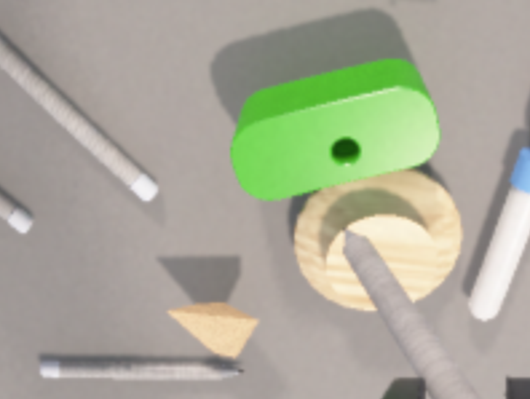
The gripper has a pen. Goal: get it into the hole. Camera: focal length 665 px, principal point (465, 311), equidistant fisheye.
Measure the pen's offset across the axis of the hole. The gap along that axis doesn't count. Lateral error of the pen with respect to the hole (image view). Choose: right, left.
Left
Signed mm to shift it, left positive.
-2.4 mm
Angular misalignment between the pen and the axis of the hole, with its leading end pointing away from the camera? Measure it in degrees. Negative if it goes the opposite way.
+1
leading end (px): (344, 228)
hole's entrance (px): (345, 151)
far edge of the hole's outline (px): (346, 164)
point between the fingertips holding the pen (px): (465, 386)
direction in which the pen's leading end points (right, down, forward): [-0.43, -0.55, 0.71]
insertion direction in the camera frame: [-0.19, -0.60, 0.77]
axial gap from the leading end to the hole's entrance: 54.7 mm
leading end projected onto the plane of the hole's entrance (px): (339, 152)
